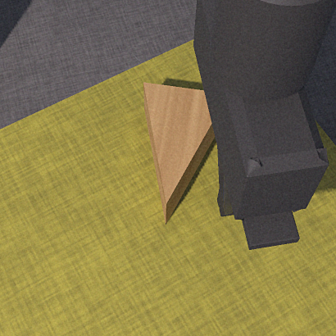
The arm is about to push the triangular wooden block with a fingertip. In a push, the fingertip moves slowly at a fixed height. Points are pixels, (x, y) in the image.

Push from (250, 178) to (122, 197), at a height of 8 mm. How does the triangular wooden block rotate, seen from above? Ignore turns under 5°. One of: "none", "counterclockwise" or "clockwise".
clockwise
